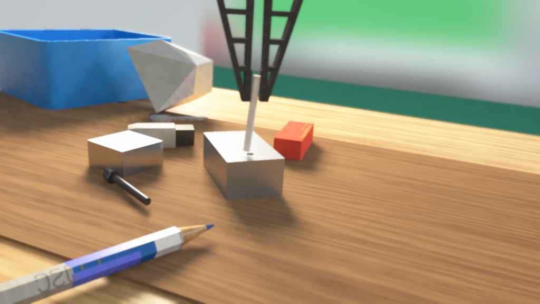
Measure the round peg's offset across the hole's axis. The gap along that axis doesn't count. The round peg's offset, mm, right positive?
-2.1 mm
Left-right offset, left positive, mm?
2.1 mm
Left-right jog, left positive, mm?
-2.1 mm
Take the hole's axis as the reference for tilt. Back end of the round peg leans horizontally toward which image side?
Right
